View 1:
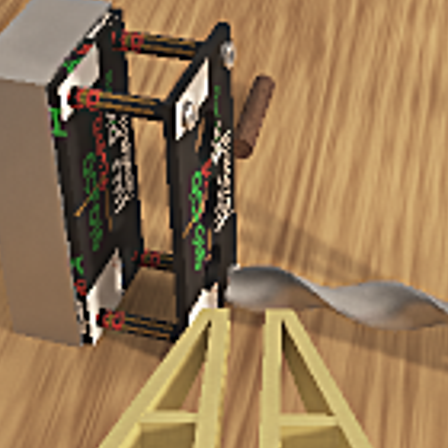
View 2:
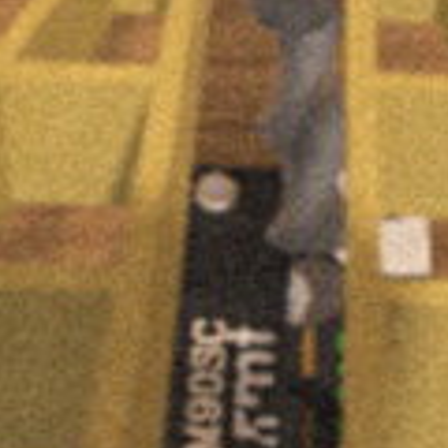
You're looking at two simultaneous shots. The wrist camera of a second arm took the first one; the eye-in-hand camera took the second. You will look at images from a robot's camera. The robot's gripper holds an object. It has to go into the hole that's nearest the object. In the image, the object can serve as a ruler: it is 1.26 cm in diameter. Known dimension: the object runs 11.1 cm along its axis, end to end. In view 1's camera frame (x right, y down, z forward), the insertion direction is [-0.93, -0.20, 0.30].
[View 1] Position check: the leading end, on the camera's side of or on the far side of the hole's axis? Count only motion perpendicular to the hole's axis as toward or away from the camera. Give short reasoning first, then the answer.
View 1: leading end at [232, 284], hole at [212, 267]
View 2: leading end at [308, 237], hole at [304, 282]
Let g be the gap along the axis, d the offset away from view 1's camera, and s the offset downward in view 1
s ≈ 3.5 mm
In view 1 it looks 6.0 mm out along the axis: 0.96 g + 0.27 d = 6.0
In view 2 it looks 0.5 mm across the axis (right is positive): -0.73 d + 0.69 s = 0.5
Solving: g = 5.5 mm, d = 2.6 mm
Answer: Far side
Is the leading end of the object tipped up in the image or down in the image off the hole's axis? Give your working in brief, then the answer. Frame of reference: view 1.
Leading end at [232, 284]
50 mm back along its center line: [425, 310]
If it were straight, that would be at [424, 323]
The difference has a component of 12.4 px up in the image
At about 4.03 px/mm, that's 12.4 / 4.03 = 3.1 mm
Its rear end leans asin(3.1 / 50) = 4° that way, so its leading end points down in the image
Answer: Down
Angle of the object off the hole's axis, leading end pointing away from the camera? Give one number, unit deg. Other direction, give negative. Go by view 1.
1
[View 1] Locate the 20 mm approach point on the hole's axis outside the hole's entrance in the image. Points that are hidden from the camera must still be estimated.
[286, 281]
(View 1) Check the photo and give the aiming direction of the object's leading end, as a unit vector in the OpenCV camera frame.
[-0.94, -0.14, 0.32]
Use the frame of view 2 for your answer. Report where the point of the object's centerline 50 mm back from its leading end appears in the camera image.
[297, 47]
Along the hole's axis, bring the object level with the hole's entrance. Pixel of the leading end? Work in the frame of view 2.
[308, 256]
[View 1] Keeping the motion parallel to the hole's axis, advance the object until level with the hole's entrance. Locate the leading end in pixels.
[212, 280]
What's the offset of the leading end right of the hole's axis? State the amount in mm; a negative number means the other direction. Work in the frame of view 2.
0.5
